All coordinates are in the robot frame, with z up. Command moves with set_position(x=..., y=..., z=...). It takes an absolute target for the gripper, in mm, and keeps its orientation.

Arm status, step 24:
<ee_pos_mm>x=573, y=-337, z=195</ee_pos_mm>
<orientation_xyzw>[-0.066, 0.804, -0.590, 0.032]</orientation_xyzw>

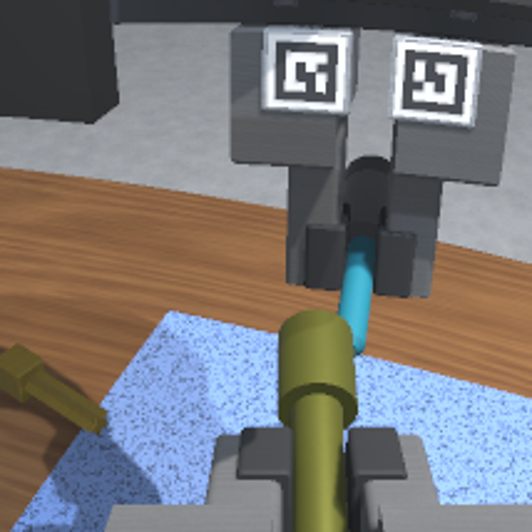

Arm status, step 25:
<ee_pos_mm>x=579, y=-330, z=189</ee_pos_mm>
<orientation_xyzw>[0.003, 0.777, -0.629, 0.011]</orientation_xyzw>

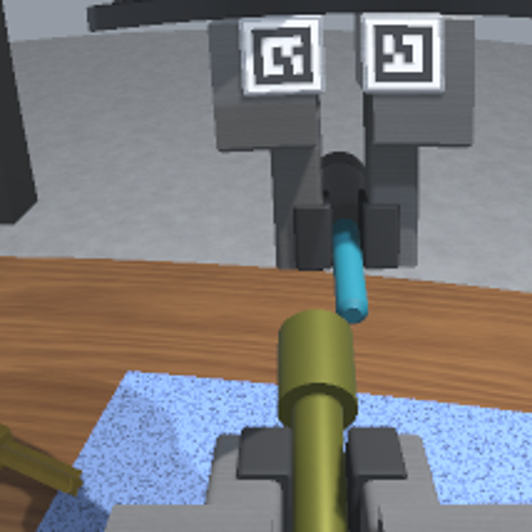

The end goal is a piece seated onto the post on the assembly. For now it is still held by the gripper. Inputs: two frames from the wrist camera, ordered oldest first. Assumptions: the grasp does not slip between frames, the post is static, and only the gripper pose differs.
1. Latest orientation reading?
[0.003, 0.777, -0.629, 0.011]

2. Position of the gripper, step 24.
x=573, y=-337, z=195

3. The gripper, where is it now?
x=579, y=-330, z=189
